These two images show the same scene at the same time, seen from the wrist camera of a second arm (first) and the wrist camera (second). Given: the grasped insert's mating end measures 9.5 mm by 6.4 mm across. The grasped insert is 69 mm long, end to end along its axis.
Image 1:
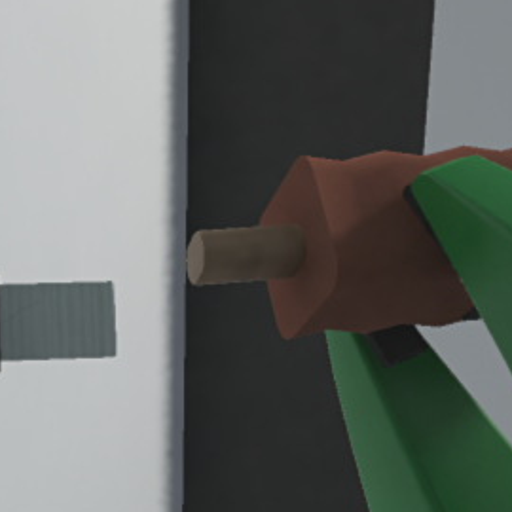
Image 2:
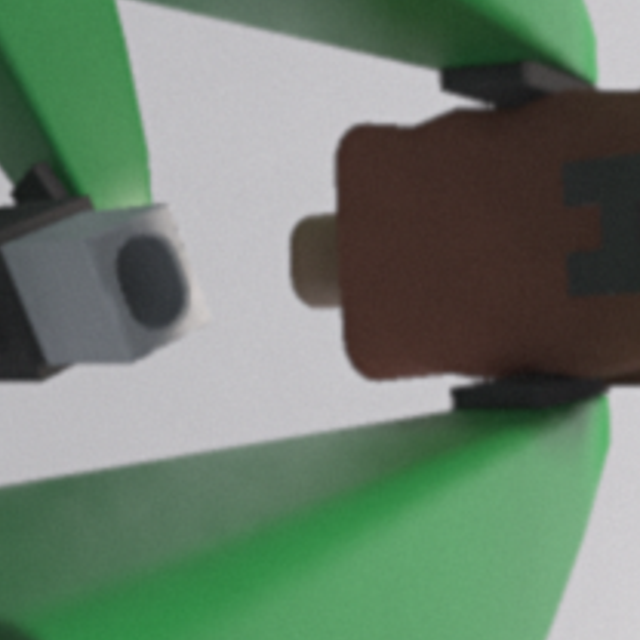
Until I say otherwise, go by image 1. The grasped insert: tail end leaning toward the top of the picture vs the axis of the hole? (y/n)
yes

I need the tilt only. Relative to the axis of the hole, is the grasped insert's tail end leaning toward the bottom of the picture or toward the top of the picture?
up

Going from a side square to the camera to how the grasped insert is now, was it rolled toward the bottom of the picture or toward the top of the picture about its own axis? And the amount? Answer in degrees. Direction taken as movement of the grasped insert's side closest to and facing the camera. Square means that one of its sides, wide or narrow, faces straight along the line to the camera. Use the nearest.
up, 27°

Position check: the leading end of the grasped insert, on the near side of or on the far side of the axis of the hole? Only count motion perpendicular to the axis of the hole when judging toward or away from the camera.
far side

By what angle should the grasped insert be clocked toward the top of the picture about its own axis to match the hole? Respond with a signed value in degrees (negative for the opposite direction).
-22
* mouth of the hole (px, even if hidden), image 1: [106, 321]
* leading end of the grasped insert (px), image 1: [194, 258]
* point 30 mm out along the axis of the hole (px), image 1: [310, 315]
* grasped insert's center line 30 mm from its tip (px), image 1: [392, 244]
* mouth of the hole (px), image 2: [153, 282]
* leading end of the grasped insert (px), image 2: [312, 262]
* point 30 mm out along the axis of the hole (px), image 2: [354, 270]
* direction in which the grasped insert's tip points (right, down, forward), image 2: [-0.82, 0.06, 0.57]
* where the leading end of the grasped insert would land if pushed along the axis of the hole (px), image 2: [227, 267]
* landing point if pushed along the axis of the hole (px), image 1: [101, 261]
